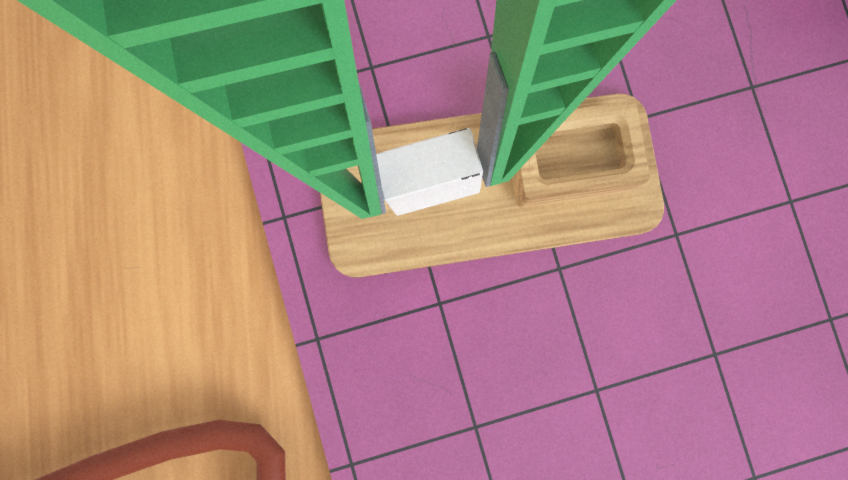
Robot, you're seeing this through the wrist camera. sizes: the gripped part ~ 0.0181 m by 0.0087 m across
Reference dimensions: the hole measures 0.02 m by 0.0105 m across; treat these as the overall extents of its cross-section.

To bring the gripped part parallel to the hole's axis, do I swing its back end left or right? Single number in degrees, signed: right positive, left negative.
5

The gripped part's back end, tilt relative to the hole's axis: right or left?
left

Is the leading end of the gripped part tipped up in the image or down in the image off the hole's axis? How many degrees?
1 degree up

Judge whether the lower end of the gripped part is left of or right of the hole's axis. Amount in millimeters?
33.4 mm left

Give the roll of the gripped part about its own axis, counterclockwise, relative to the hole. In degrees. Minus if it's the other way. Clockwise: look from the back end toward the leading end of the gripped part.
6

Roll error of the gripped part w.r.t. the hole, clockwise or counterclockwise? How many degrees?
6 degrees counterclockwise

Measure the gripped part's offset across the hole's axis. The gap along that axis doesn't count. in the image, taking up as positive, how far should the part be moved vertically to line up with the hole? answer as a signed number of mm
+9.7 mm
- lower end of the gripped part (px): (432, 184)
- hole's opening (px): (581, 149)
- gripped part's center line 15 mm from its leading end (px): (429, 170)
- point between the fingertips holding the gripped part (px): (431, 184)
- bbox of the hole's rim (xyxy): [533, 120, 629, 179]
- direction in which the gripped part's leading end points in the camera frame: [0.05, 0.08, 1.00]
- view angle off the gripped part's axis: 10 degrees
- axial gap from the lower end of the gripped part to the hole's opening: 8.9 mm
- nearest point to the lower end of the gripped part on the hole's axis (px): (592, 139)
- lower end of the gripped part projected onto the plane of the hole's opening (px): (431, 191)
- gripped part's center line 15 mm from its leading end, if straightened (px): (435, 169)
